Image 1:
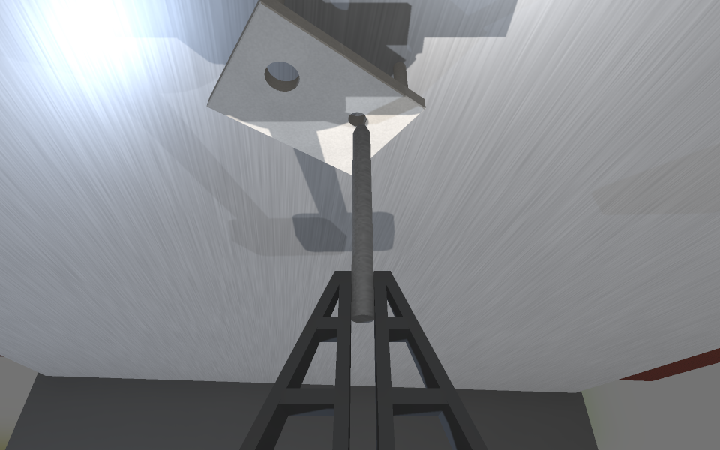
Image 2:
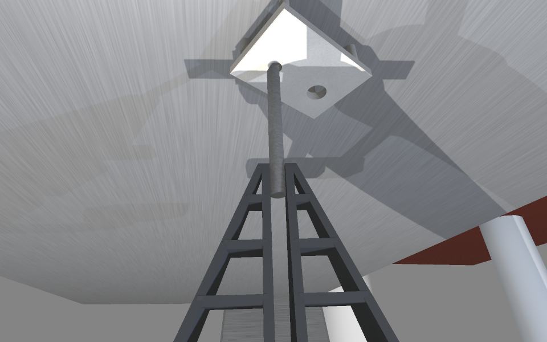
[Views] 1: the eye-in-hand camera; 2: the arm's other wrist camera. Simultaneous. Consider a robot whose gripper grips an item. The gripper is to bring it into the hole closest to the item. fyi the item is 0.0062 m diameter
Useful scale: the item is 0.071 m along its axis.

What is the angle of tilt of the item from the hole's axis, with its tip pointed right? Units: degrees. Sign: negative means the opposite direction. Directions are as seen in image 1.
0
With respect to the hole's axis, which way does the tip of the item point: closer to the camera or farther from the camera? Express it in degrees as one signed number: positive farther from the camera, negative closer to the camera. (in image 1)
0
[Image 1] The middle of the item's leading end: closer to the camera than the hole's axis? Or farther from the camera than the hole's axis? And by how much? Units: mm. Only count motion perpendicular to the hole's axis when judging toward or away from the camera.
farther, 2 mm
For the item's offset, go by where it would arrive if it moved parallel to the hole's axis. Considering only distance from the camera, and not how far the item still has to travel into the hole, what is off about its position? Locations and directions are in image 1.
It is too far from the camera
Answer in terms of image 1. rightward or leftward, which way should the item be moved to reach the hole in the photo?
leftward
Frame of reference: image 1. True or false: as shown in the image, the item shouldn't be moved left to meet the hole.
False
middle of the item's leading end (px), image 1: (361,127)
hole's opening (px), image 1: (357,119)
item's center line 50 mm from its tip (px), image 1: (362,247)
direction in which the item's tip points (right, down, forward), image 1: [0.00, -0.84, 0.55]
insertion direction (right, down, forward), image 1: [0.00, -0.84, 0.55]
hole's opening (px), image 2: (275,67)
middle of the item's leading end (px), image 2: (272,66)
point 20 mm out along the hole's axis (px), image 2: (277,96)
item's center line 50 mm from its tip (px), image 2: (276,149)
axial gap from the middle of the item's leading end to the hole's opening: 2 mm
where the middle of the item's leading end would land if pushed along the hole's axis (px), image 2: (272,64)
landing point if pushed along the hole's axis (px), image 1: (361,123)
